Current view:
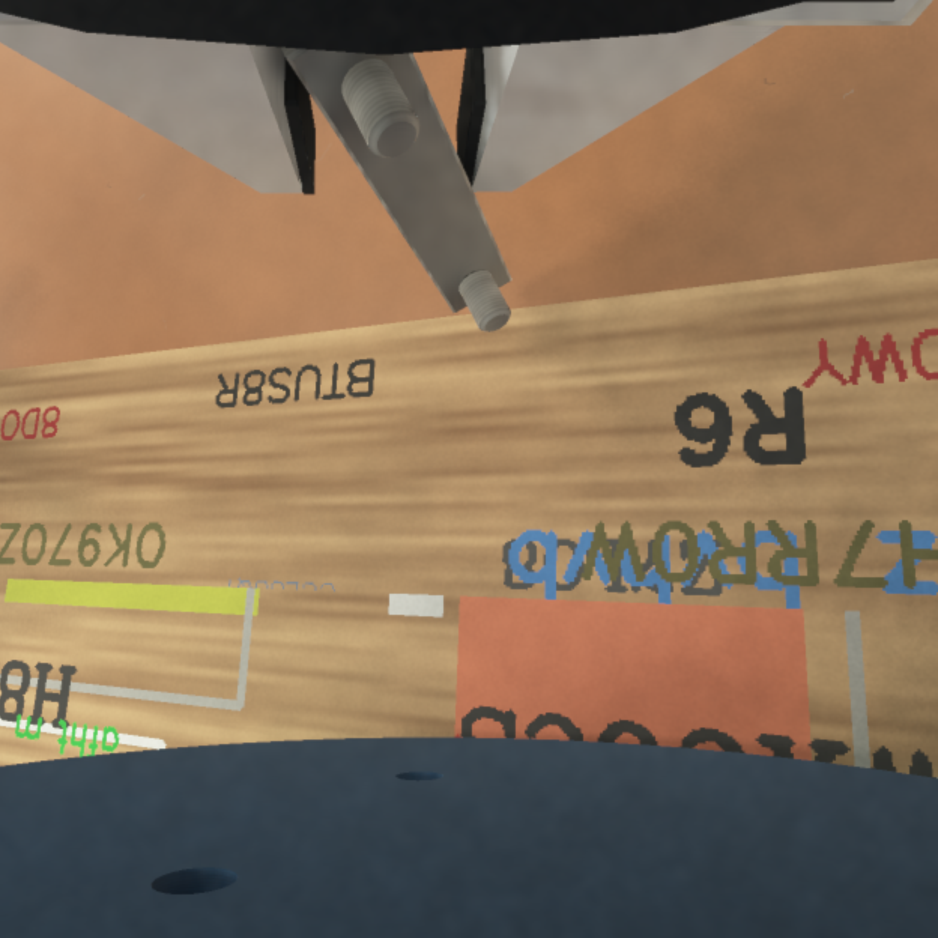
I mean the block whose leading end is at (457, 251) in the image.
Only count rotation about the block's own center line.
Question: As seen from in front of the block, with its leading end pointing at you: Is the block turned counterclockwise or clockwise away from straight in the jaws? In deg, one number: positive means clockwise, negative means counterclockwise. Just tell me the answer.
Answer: -22
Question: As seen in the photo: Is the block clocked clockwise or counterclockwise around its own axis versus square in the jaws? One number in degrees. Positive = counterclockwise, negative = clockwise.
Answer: 22
